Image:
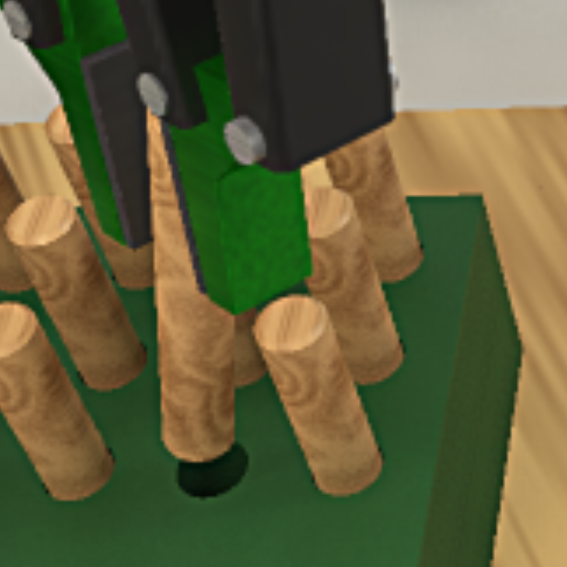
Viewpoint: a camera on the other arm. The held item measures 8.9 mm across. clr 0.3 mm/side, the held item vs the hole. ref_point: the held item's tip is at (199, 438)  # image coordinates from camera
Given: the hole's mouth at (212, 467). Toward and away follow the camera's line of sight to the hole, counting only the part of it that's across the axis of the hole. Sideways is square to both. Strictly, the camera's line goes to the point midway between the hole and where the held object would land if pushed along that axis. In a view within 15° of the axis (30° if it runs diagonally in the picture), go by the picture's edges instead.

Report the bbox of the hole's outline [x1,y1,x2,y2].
[176, 438, 248, 497]
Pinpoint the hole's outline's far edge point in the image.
(200, 443)
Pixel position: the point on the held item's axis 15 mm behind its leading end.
(197, 360)
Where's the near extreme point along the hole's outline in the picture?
(224, 493)
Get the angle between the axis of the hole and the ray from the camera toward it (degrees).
40
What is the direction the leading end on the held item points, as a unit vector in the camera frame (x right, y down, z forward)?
[-0.18, 0.72, 0.68]
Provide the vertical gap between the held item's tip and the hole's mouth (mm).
8
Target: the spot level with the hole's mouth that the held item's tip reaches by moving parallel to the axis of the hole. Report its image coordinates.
(217, 475)
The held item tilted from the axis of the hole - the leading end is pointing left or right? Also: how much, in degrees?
14° left
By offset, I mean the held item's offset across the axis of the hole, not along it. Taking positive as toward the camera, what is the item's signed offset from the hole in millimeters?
+1 mm
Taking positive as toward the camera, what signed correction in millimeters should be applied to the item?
-1 mm
